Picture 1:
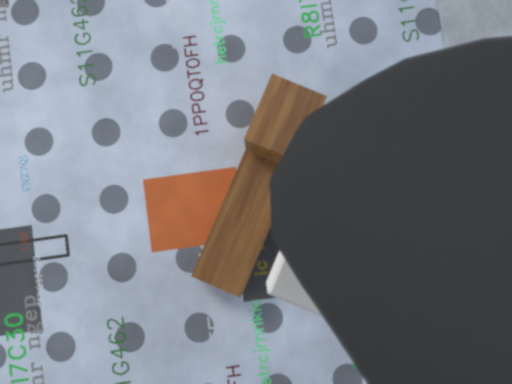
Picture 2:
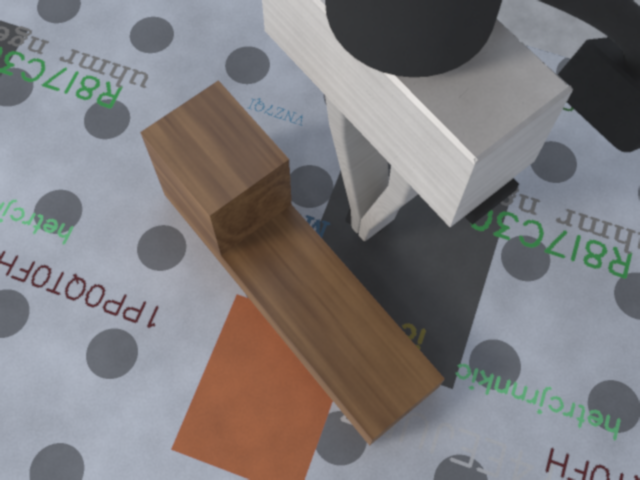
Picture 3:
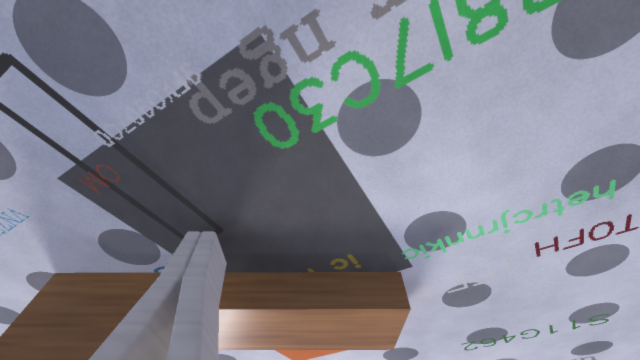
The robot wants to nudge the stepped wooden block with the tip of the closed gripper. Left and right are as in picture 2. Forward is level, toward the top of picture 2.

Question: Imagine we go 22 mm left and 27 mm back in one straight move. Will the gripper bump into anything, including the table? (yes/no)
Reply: yes
